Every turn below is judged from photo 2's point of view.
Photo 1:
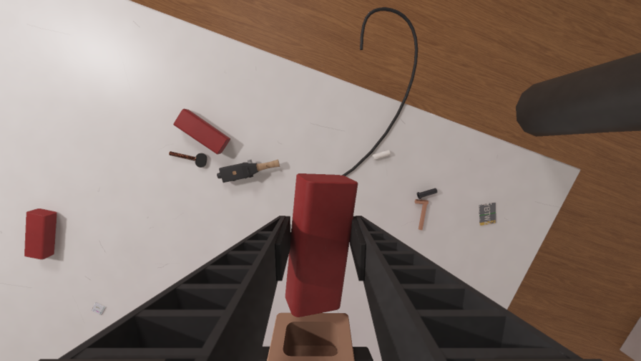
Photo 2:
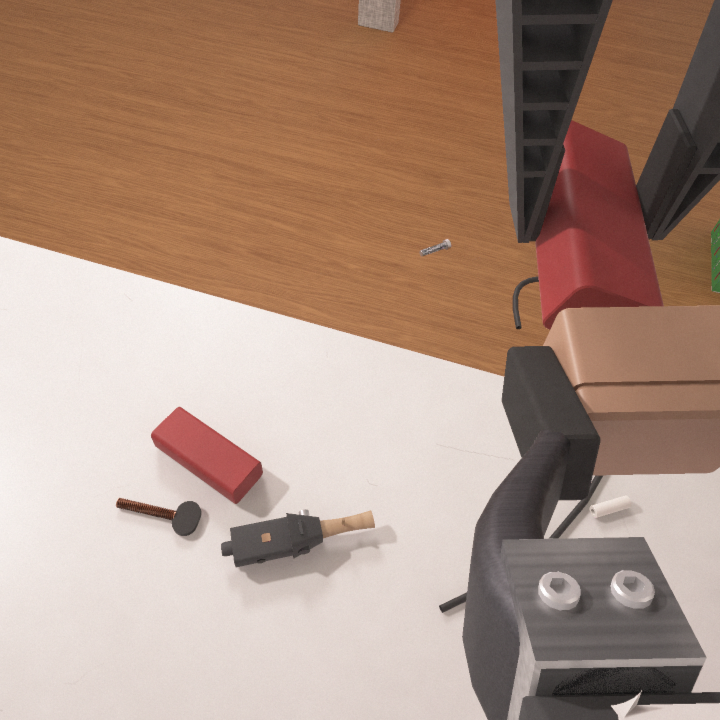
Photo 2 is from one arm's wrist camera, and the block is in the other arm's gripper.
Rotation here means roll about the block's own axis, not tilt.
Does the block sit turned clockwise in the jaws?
Yes
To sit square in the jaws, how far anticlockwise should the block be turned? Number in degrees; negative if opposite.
22
